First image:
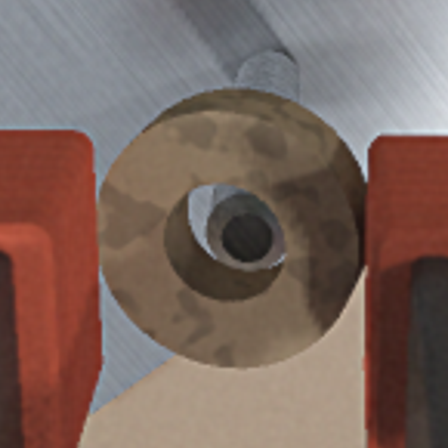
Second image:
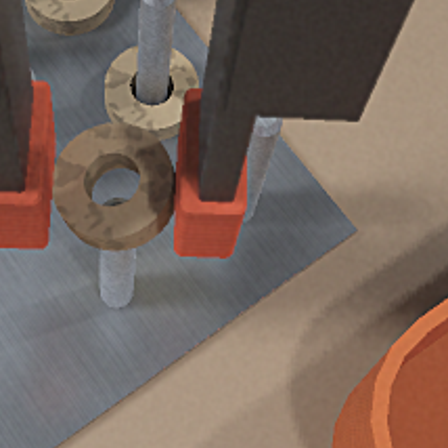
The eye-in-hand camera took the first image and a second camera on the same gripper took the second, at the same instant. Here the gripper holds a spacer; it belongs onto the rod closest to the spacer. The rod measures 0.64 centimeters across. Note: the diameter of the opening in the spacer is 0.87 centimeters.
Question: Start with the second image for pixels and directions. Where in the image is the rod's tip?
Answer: (118, 213)
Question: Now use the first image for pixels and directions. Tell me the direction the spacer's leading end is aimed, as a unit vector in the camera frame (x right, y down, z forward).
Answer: [0.20, -0.38, 0.90]
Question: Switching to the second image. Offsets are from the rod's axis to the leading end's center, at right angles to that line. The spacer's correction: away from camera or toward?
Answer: Toward the camera.
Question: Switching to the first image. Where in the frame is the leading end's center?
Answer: (245, 214)
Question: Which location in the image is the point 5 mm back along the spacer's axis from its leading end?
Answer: (228, 237)
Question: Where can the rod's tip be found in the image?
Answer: (247, 238)
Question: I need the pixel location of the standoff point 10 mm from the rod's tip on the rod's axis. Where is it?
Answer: (240, 288)
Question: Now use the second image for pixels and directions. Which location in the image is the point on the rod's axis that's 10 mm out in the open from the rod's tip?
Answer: (118, 190)
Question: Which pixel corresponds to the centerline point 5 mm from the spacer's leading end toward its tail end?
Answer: (113, 182)
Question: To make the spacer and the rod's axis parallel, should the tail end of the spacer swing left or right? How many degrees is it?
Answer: 11 degrees right
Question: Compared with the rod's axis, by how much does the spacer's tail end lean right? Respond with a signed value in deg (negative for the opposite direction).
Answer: -11
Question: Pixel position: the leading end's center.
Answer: (119, 194)
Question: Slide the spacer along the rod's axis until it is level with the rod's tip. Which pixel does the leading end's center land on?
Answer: (119, 198)
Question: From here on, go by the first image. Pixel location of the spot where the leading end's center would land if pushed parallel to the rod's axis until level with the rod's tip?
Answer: (247, 205)
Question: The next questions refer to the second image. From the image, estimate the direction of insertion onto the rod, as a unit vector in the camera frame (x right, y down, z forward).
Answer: [-0.03, 0.39, 0.92]
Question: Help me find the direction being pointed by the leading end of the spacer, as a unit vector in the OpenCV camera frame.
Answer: [0.16, 0.39, 0.91]
